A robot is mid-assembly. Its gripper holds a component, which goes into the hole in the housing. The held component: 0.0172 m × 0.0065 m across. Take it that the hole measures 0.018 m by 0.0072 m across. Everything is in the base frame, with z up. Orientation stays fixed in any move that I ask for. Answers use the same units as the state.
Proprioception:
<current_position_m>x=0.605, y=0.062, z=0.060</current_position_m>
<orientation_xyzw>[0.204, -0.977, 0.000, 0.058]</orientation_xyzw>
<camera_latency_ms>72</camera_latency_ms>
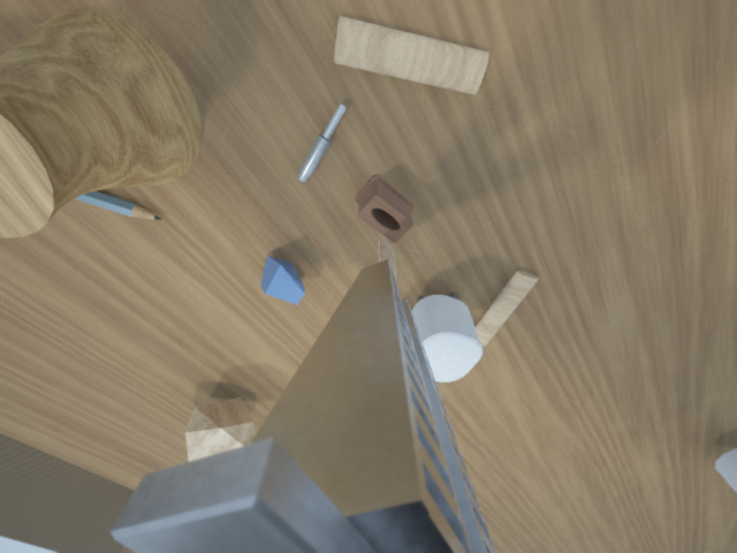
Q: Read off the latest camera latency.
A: 72 ms

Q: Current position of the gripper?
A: x=0.605, y=0.062, z=0.060
